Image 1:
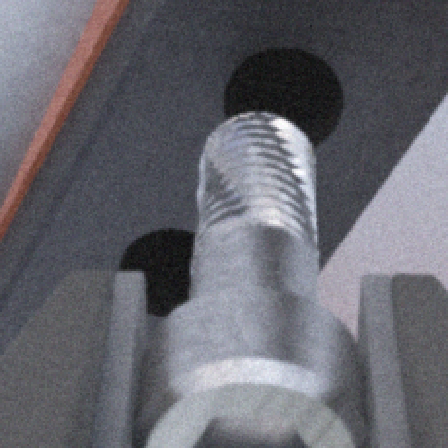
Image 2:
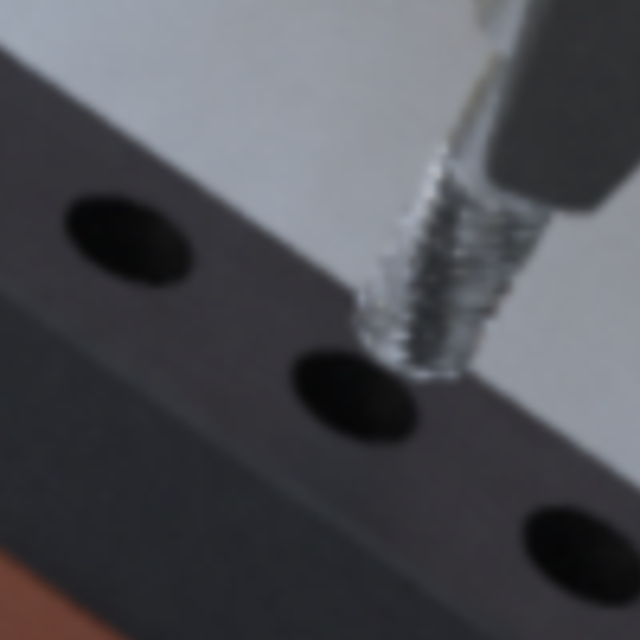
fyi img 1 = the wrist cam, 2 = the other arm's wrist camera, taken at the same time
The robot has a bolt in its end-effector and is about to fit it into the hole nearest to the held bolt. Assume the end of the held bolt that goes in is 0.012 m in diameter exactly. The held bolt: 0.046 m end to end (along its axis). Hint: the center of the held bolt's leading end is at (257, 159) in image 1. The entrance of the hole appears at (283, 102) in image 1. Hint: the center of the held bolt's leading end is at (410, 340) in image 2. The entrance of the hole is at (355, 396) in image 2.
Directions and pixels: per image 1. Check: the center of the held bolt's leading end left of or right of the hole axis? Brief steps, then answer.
Tip at (257, 159), hole at (283, 102)
Gap along the axis ≈ 10.2 mm
Pushed straight in, it lands at (258, 113)
Its miss has a component of 25.4 px left
Scale that way ≈ 9.04 px/mm
Offset = 25.4 / 9.04 = 2.8 mm
=> Left
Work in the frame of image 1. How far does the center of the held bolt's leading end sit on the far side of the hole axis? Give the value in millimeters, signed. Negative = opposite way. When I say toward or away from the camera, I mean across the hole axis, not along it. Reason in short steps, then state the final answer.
Image 1: tip at (257, 159), hole at (283, 102)
Image 2: tip at (410, 340), hole at (355, 396)
Let g be the gap along the axis, d the offset away from image 1's camera, and s the offset to the right in image 1
s ≈ -2.8 mm
In image 1 it looks 5.8 mm out along the axis: 0.46 g + 0.89 d + 0.02 s = 5.8
In image 2 it looks 7.0 mm out along the axis: 0.82 g + 0.18 d + 0.55 s = 7.0
Solving: g = 10.1 mm, d = 1.4 mm
=> 1.4
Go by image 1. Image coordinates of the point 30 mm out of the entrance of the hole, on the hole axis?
(287, 255)
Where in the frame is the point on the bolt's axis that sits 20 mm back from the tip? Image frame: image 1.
(255, 268)
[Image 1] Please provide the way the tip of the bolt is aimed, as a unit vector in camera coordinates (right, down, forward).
[0.00, -0.60, 0.80]
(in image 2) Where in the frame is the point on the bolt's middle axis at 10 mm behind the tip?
(454, 260)
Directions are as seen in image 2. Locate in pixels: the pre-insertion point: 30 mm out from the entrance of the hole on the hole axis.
(483, 155)
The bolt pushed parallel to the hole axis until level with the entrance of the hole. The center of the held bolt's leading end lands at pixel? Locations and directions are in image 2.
(368, 419)
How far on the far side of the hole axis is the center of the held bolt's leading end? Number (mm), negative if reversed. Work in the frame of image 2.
-2.3
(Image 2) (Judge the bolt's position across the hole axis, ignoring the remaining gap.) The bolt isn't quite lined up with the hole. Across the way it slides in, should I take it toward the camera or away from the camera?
away
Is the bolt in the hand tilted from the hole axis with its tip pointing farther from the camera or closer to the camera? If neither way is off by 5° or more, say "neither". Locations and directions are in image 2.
neither
